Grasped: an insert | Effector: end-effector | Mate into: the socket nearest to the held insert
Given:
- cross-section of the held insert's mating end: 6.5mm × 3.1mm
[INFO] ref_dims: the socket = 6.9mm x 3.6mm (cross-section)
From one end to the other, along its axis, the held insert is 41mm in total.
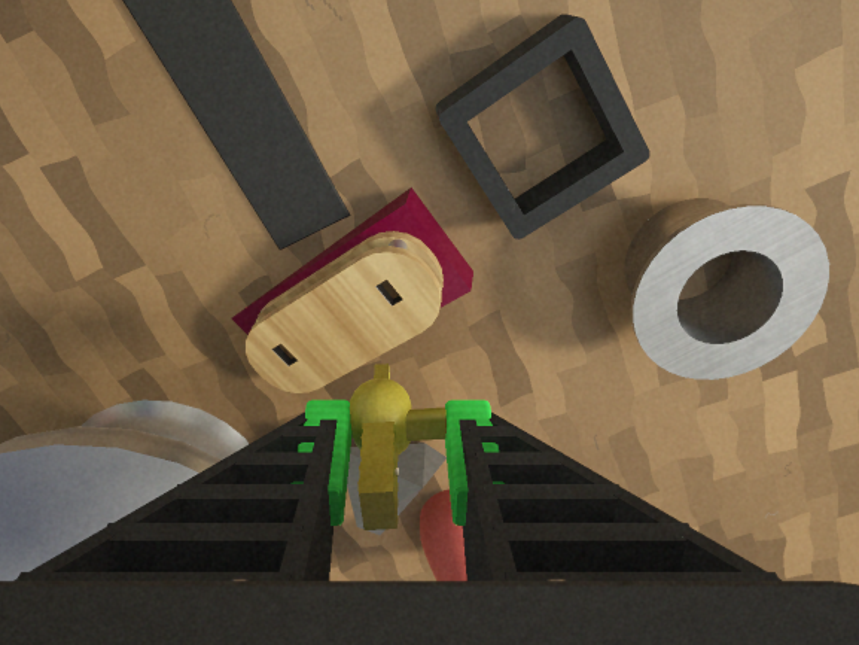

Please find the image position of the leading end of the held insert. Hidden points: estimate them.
[383, 375]
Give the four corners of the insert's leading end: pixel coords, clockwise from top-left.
[374, 363], [388, 363], [391, 387], [377, 388]
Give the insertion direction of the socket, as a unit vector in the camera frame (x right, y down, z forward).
[0.11, -0.57, 0.82]
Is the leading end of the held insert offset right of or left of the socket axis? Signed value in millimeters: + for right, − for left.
2.8
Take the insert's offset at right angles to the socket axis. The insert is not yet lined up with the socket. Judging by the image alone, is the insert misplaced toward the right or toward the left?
Toward the right
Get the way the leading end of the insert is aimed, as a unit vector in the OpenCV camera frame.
[0.00, -0.50, 0.86]
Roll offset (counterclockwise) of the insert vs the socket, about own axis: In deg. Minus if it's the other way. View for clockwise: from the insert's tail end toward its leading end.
-32
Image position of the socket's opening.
[389, 293]
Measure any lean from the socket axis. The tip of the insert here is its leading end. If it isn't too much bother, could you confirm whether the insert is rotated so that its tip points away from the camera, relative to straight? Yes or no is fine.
Yes
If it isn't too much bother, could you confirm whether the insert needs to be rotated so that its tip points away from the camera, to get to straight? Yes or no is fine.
No
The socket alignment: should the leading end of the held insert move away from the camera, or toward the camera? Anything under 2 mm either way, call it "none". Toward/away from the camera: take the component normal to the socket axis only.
Toward
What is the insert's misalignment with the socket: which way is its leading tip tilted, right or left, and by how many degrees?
Left, 5 degrees
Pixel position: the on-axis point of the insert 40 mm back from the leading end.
[378, 505]
